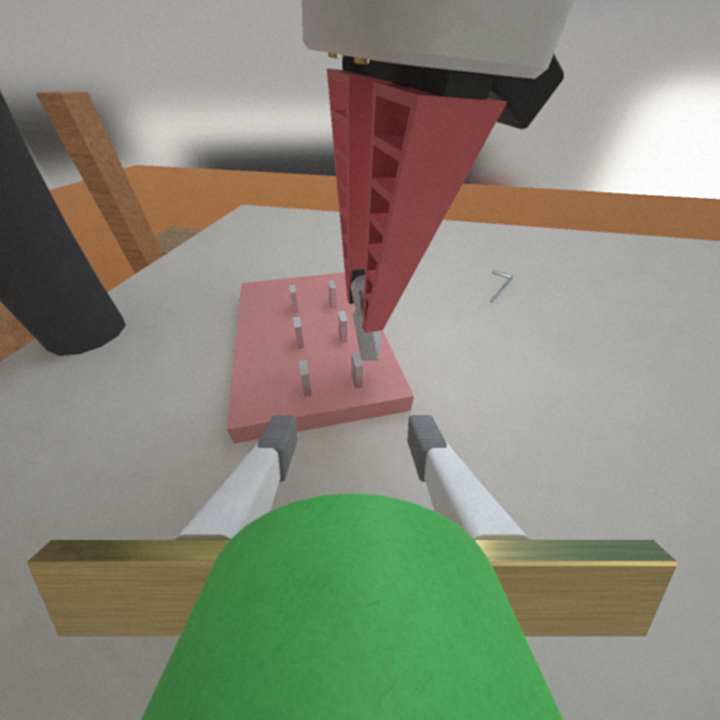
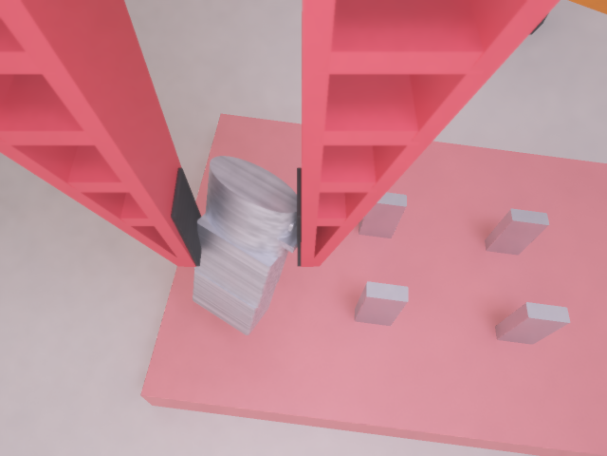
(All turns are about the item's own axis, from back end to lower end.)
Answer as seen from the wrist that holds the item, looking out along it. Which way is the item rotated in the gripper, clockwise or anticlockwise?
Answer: Clockwise
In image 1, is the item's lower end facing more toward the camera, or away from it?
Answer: Away
